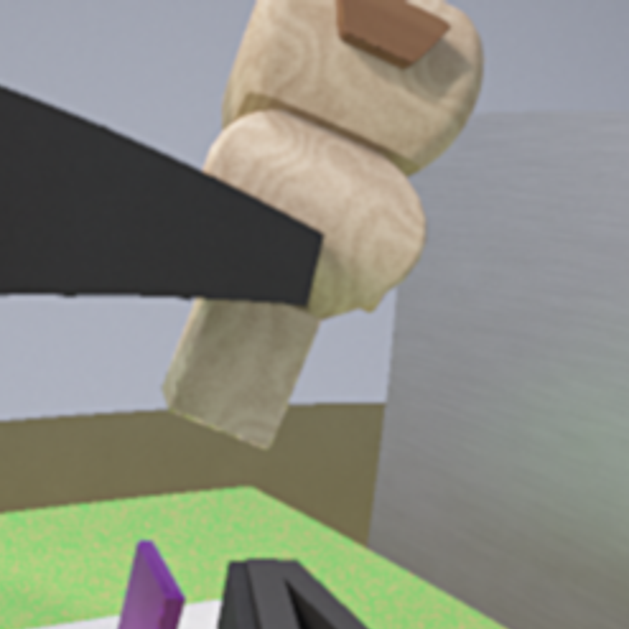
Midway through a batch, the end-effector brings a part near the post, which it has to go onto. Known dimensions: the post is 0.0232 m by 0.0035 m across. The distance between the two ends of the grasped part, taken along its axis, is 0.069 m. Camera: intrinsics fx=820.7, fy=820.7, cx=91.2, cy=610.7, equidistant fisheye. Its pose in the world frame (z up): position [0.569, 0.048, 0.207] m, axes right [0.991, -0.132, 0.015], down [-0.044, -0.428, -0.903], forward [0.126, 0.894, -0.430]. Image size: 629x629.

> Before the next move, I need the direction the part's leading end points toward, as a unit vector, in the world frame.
[-0.34, -0.02, -0.94]

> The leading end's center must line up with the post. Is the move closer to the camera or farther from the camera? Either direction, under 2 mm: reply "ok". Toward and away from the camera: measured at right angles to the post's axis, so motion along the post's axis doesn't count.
ok

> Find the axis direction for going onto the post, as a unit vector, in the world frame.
[-0.18, 0.00, -0.98]

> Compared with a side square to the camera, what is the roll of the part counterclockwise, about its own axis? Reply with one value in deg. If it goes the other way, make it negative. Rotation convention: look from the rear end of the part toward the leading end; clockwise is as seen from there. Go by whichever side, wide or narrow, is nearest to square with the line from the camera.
7

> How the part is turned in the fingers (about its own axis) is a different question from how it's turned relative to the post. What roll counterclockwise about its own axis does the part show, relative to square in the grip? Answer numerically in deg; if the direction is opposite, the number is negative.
1

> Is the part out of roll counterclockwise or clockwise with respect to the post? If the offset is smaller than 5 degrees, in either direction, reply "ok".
Clockwise

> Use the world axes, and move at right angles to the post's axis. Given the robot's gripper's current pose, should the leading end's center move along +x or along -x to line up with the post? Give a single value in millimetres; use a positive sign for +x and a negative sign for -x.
-2

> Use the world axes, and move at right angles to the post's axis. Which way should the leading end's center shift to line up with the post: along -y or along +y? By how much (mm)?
0 mm

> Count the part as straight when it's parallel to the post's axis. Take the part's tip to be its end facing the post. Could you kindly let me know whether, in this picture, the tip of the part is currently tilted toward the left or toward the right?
The tip is tilted toward the left.

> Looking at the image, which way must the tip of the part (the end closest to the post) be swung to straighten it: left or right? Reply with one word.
right

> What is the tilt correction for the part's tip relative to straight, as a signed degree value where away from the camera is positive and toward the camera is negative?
+4°

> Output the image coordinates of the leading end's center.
(208, 415)

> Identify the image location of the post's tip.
(161, 563)

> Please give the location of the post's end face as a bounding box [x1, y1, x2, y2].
[141, 538, 183, 592]

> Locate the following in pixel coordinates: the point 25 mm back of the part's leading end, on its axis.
(269, 263)

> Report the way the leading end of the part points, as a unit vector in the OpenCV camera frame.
[-0.34, 0.87, 0.34]

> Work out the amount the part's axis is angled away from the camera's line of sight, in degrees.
86

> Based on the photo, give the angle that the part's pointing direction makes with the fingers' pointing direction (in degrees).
98

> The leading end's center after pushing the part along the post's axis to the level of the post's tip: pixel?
(172, 564)

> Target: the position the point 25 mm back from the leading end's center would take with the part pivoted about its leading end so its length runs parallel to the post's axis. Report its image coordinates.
(245, 255)
